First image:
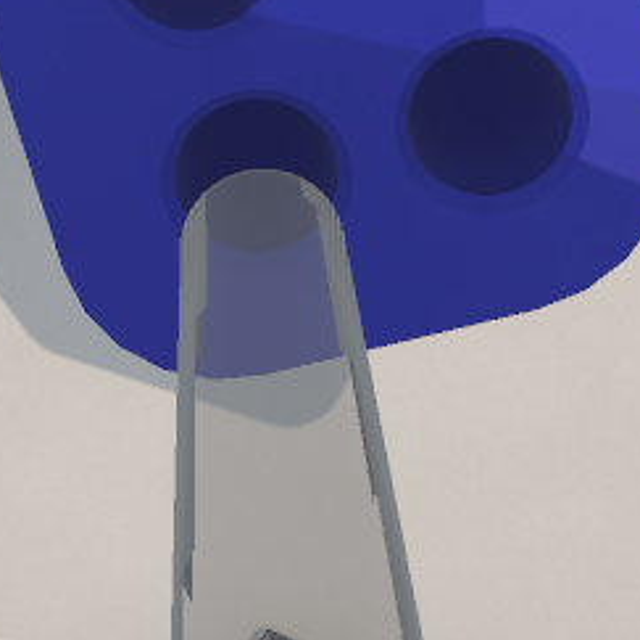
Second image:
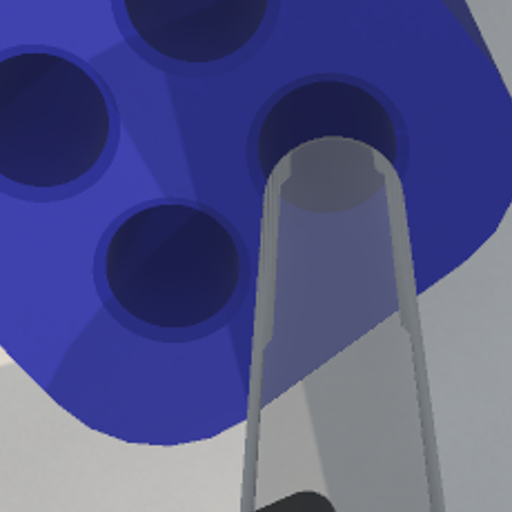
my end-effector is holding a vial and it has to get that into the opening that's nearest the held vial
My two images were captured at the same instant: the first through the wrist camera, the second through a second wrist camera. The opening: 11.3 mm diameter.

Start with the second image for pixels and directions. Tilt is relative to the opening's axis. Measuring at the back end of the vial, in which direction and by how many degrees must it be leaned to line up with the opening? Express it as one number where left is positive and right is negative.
-2.1°
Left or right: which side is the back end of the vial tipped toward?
Left
